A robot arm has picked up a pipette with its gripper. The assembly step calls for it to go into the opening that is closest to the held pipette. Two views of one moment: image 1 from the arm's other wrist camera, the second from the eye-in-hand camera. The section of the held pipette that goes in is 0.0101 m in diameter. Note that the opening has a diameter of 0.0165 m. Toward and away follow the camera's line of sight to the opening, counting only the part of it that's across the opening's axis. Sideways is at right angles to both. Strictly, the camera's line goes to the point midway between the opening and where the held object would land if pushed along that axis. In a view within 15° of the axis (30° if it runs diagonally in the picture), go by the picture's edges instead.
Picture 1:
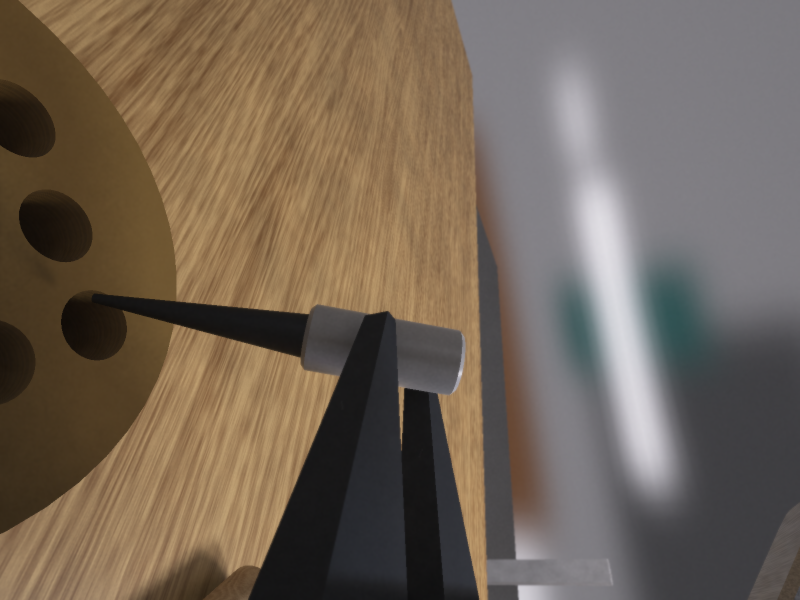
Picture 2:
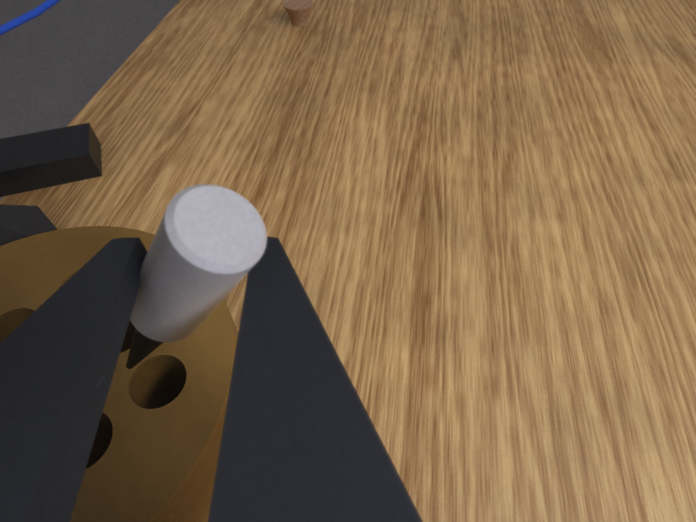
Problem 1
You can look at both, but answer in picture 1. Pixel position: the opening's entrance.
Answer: (96, 325)
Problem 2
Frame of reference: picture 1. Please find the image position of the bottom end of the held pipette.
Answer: (94, 298)
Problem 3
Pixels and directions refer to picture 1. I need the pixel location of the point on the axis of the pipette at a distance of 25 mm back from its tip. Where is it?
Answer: (208, 318)
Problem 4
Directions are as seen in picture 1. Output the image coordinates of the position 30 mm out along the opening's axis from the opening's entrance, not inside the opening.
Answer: (198, 301)
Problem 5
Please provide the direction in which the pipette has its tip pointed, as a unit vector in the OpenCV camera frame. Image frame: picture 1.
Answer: [-0.98, -0.18, -0.08]
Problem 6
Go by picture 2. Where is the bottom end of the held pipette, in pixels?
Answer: (130, 365)
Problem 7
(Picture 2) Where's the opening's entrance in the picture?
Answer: (157, 380)
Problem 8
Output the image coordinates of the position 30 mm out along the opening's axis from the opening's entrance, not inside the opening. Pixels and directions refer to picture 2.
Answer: (115, 334)
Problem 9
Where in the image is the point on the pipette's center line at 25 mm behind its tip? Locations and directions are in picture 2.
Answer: (146, 339)
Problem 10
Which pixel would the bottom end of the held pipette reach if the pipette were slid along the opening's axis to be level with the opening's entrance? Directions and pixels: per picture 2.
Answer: (137, 373)
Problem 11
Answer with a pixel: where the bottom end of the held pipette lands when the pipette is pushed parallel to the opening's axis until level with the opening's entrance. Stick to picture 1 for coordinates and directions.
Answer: (74, 302)
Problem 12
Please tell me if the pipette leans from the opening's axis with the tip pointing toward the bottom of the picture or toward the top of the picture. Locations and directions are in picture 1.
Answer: Up
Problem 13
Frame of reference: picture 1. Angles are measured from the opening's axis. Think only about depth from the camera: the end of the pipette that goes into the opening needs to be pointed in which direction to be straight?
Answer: Away from the camera
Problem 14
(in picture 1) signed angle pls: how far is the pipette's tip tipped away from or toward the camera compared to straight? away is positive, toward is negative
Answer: -21.0°
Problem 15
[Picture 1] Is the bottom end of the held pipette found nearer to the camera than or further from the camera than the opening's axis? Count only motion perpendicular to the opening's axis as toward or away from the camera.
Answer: Nearer
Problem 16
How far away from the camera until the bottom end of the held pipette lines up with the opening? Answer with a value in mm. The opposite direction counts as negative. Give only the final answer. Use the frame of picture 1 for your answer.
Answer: +3.4
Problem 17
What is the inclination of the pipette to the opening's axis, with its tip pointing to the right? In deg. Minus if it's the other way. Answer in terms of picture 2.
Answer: -15.5
